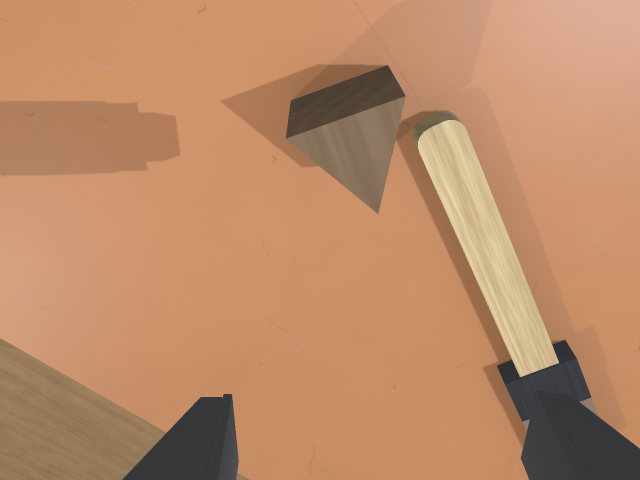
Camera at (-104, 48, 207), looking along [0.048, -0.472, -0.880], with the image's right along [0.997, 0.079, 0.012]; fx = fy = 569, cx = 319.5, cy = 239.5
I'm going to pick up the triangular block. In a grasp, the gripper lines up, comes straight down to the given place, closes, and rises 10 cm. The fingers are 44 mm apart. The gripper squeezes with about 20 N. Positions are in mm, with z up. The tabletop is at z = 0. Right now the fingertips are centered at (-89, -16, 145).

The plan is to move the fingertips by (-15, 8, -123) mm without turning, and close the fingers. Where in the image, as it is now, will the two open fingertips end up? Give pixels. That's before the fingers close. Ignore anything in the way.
(233, 124) and (365, 123)

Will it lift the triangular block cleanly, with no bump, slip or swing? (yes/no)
no
